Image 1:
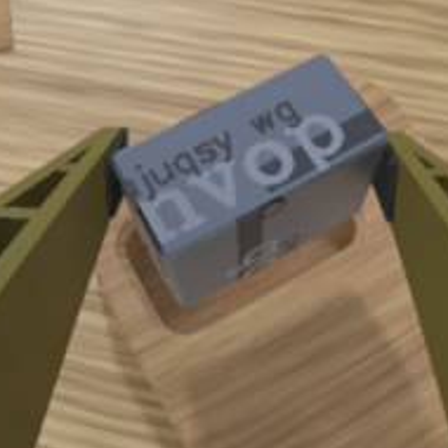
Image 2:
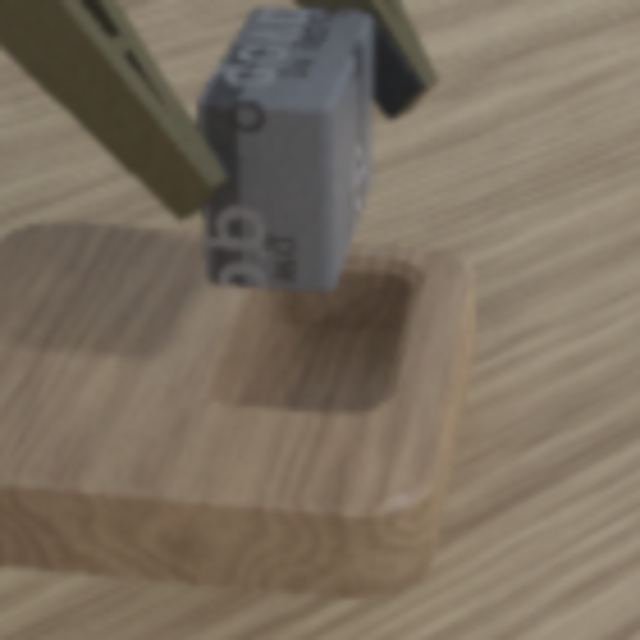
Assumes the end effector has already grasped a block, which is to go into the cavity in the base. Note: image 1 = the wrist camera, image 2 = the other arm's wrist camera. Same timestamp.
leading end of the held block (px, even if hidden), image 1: (250, 218)
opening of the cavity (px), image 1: (241, 235)
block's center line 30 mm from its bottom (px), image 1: (251, 148)
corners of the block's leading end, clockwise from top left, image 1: (139, 226), (309, 137), (360, 208), (183, 306)
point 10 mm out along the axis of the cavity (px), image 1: (241, 218)
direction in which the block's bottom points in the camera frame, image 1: [0.01, 0.56, 0.83]
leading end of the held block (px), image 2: (293, 231)
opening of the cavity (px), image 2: (315, 326)
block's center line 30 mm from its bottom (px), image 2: (289, 57)
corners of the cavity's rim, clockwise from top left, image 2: (263, 254), (417, 265), (377, 410), (200, 396)
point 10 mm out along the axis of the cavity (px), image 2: (315, 273)
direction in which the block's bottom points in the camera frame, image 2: [-0.02, 0.86, 0.51]
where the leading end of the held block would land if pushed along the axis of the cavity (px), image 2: (295, 325)
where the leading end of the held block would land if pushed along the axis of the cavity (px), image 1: (250, 247)
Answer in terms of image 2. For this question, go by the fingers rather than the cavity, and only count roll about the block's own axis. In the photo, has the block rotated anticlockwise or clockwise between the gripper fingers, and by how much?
It has rotated 31° anticlockwise between the fingers.
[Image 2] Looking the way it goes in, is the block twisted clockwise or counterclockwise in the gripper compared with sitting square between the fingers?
It's twisted counterclockwise in the gripper.
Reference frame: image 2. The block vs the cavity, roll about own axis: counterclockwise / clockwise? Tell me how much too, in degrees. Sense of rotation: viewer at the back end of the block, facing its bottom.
0°
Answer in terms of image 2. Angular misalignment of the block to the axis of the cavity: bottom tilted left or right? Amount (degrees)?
0°
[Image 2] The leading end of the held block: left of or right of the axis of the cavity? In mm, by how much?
left, 3.4 mm
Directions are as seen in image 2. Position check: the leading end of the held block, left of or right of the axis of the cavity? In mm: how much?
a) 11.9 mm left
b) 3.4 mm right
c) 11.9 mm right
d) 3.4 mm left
d
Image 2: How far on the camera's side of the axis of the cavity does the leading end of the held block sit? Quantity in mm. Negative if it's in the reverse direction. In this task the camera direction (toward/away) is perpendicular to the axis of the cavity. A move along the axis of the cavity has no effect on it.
-0.5
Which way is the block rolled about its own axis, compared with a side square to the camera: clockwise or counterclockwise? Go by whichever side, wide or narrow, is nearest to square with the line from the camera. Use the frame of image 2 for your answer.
clockwise
